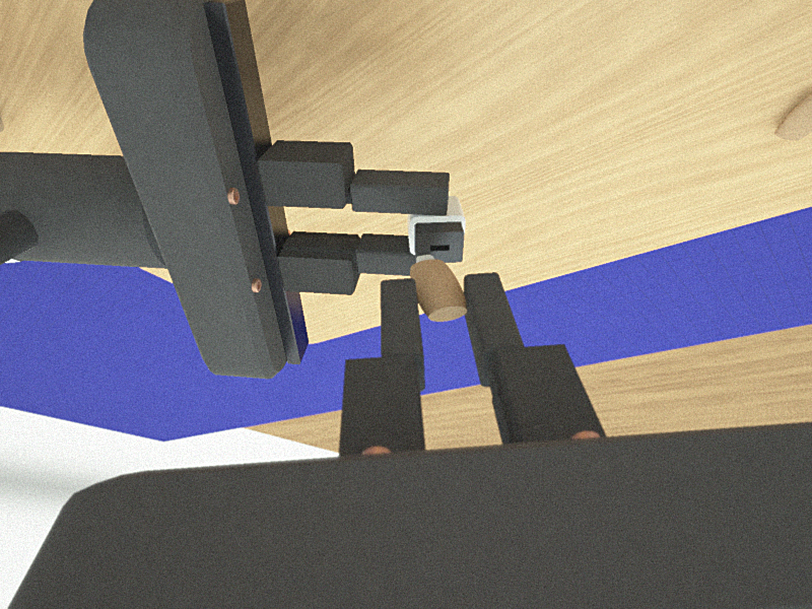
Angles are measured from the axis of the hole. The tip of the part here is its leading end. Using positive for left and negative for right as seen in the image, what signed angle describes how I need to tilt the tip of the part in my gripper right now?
-8°
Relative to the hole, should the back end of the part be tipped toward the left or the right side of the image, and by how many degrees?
Toward the left side, 8 degrees
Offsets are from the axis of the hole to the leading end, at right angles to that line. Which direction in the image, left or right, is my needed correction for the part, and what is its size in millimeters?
Right, 6 mm
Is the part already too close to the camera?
No
